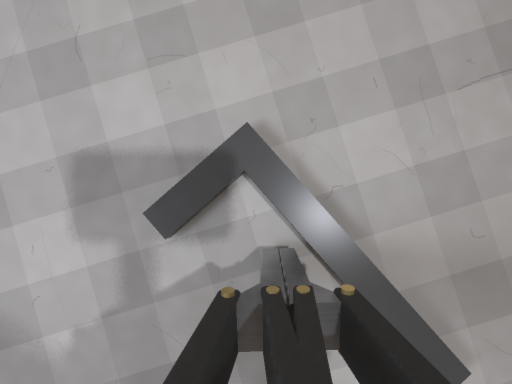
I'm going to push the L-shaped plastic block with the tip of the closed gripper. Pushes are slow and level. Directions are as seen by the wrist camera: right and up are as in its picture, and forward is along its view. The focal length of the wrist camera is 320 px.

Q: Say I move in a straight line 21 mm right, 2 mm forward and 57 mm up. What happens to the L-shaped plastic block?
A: It slides, and turns clockwise by about 20° (seen from above).
